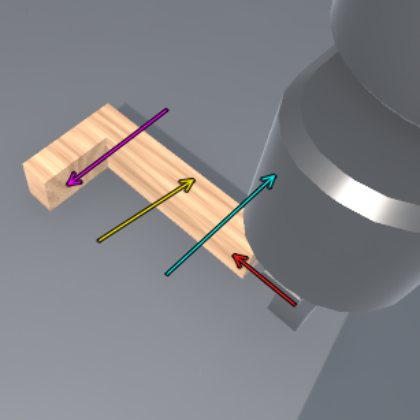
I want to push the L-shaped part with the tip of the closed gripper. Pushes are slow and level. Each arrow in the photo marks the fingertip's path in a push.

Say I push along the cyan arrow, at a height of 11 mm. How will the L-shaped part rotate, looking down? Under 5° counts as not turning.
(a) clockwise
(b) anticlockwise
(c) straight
b
